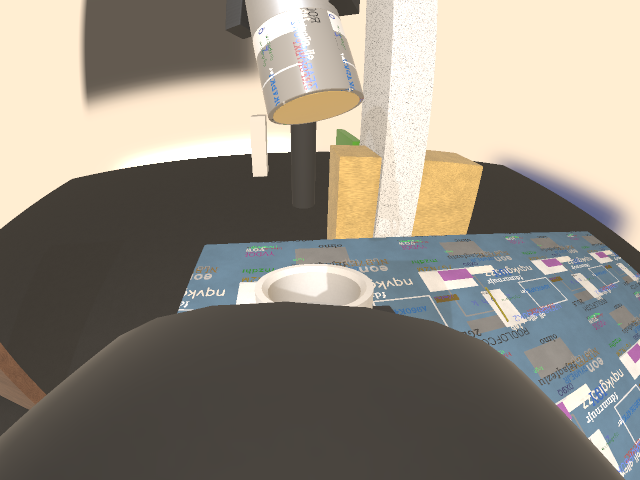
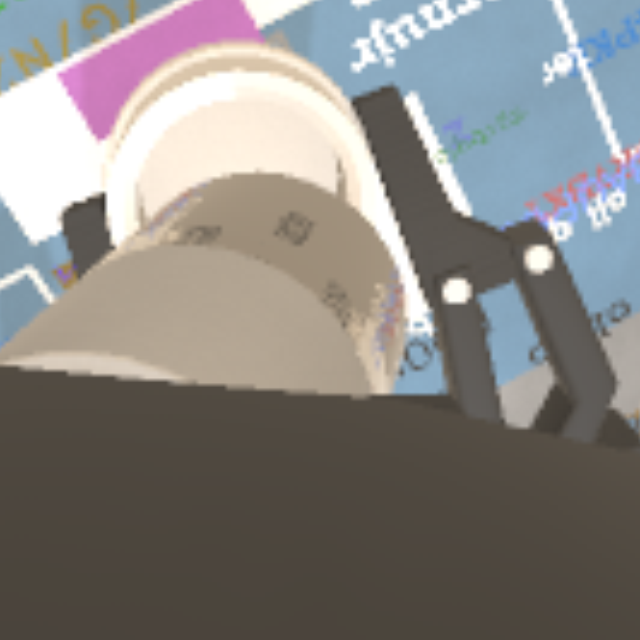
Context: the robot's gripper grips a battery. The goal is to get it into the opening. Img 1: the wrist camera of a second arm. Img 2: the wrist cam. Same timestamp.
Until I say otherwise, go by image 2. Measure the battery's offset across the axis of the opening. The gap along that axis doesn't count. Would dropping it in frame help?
Yes
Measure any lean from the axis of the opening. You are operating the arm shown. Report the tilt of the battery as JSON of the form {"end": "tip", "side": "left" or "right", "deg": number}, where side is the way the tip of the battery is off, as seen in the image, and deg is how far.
{"end": "tip", "side": "right", "deg": 14}
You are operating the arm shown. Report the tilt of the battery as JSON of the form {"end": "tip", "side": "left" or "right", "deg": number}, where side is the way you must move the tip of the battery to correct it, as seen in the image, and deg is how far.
{"end": "tip", "side": "left", "deg": 14}
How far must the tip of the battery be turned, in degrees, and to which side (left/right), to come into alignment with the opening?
14 degrees, left
